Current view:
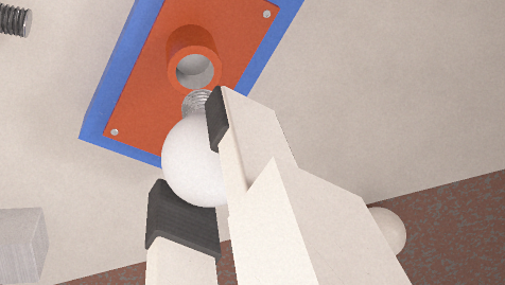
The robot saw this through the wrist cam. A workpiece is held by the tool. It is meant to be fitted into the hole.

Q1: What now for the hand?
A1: It's lined up and straight, so push it straight in.
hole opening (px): (194, 72)
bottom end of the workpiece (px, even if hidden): (201, 105)
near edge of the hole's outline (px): (191, 54)
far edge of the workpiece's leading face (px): (204, 121)
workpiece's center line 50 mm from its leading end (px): (212, 182)
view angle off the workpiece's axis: 30.0°
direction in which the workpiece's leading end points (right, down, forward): [-0.05, -0.50, 0.87]
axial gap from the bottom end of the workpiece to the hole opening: 35.1 mm
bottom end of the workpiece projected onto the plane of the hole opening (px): (195, 72)
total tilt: 2.3°
